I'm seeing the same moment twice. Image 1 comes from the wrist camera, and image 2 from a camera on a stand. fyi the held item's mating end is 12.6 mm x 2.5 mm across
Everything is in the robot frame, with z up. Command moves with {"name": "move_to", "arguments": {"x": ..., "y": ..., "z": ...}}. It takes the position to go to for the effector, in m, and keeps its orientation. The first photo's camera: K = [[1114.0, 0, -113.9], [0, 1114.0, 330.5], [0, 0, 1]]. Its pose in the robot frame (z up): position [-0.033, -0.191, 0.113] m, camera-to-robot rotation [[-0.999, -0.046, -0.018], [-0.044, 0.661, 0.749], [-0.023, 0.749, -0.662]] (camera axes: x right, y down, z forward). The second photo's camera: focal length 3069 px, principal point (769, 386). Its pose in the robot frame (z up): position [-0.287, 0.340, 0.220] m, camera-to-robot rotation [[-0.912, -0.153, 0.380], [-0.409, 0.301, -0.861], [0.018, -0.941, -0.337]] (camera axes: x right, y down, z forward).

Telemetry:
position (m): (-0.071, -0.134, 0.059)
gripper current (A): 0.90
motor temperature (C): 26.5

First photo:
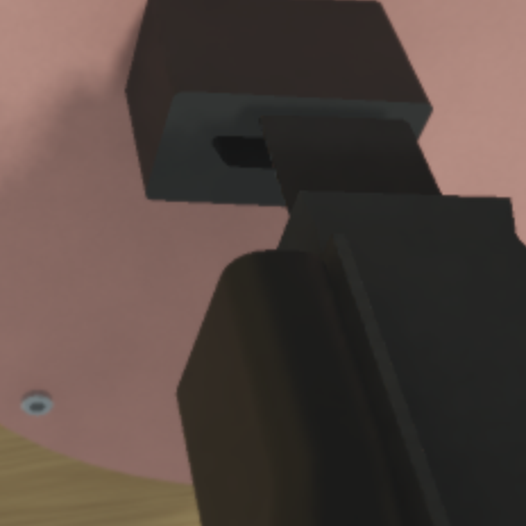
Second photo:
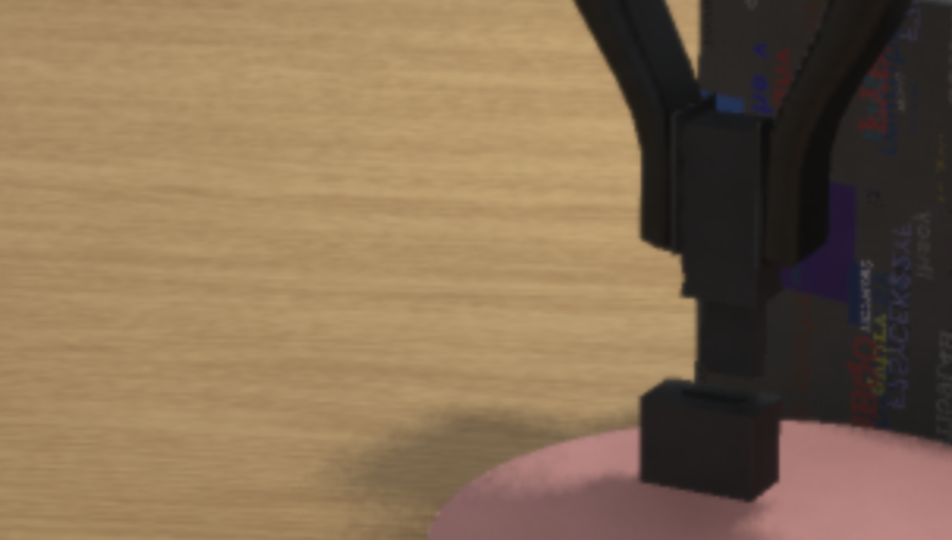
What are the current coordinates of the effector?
(-0.071, -0.134, 0.059)
